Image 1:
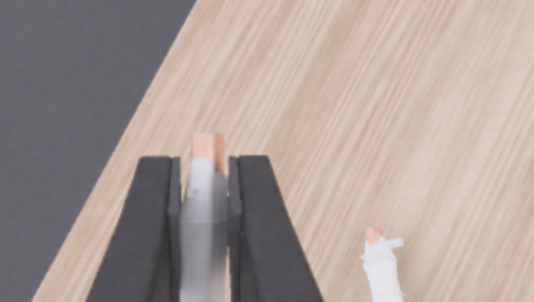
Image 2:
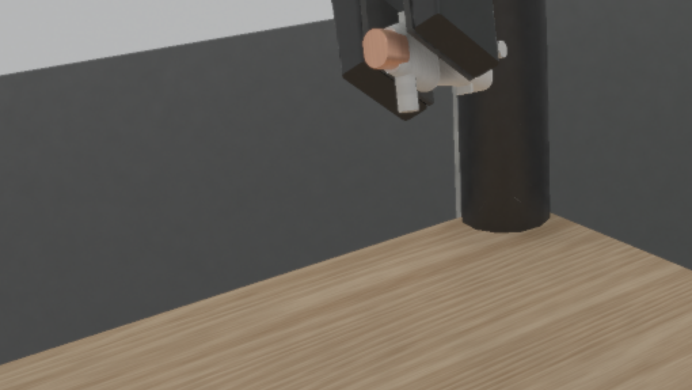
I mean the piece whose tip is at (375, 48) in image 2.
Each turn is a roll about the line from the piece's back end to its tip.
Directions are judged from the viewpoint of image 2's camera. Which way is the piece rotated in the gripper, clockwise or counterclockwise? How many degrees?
Clockwise, 20°
